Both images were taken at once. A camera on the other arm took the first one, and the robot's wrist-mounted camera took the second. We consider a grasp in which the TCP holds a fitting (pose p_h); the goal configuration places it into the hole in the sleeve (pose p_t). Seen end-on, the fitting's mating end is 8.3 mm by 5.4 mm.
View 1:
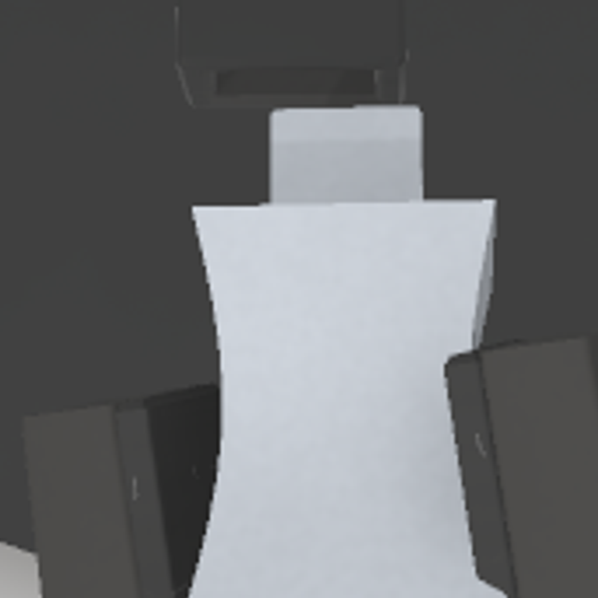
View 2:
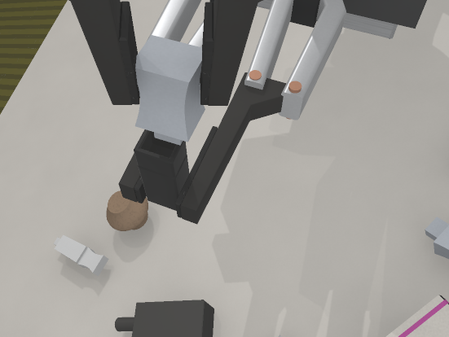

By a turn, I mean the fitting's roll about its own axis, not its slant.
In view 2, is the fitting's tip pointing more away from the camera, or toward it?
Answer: away
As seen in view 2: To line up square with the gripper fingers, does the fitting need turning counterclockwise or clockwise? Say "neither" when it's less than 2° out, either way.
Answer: counterclockwise
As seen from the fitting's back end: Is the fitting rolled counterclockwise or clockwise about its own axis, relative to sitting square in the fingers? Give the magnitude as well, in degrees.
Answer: clockwise, 21°
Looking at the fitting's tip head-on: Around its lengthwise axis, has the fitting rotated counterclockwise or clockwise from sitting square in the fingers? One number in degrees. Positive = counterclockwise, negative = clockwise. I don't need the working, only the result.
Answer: 21
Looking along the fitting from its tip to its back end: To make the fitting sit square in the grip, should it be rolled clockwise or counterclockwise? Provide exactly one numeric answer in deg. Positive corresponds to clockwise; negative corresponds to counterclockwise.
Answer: 21
